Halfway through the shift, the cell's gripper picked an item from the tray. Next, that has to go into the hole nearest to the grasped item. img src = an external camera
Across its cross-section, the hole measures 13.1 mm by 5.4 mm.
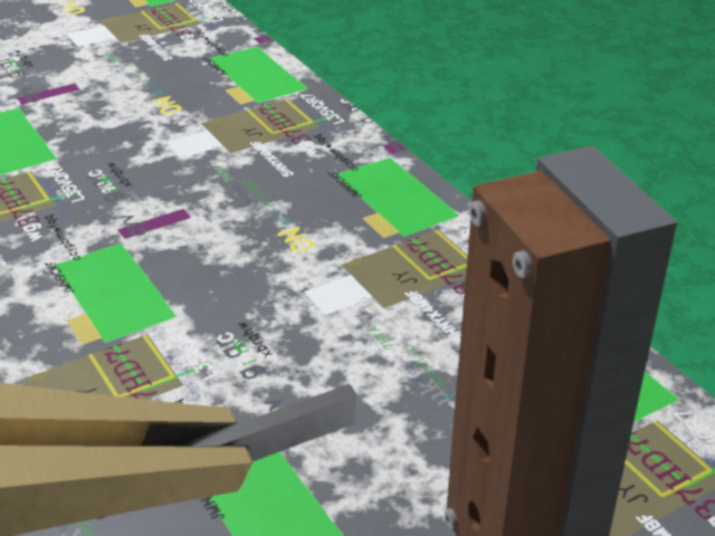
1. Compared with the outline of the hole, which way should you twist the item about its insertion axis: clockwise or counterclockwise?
Twist it counterclockwise.

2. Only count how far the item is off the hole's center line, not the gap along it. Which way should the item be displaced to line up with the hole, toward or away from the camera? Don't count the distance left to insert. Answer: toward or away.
toward

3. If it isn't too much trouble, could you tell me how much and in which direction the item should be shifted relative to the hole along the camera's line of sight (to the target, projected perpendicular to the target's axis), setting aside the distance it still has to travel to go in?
4.4 mm toward the camera

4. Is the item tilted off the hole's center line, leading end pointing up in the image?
Yes

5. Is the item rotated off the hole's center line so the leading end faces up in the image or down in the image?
Up

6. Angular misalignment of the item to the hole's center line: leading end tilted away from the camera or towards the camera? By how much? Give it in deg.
Away, 4°

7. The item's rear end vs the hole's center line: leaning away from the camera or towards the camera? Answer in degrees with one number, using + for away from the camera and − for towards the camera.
-4

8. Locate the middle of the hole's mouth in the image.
x=489, y=367

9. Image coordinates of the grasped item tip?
x=353, y=403

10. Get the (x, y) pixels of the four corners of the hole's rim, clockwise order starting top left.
x=487, y=344, x=496, y=356, x=492, y=389, x=483, y=377

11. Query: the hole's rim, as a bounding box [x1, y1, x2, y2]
[483, 344, 496, 389]

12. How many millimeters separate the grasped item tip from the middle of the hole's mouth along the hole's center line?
41.6 mm

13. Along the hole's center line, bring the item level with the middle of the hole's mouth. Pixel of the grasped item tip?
x=483, y=366

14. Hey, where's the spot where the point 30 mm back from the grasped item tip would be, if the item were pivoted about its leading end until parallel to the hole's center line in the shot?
x=252, y=432
